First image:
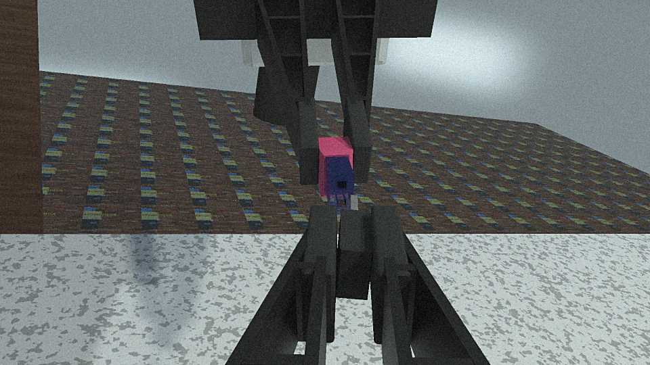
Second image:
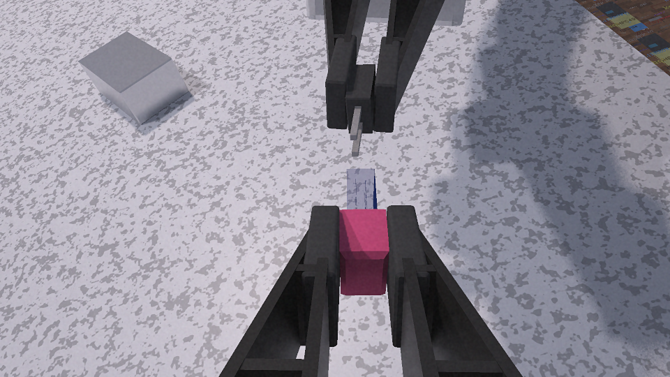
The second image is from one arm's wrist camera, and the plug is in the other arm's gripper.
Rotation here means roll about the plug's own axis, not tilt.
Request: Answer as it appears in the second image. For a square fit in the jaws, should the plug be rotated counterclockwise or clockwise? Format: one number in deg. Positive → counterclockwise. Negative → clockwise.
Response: -4
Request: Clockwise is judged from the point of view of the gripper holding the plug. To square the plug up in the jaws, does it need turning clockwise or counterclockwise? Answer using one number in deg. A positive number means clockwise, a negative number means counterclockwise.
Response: -4
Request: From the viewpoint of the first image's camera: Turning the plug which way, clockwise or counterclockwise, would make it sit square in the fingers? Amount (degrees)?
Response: Counterclockwise, 4°
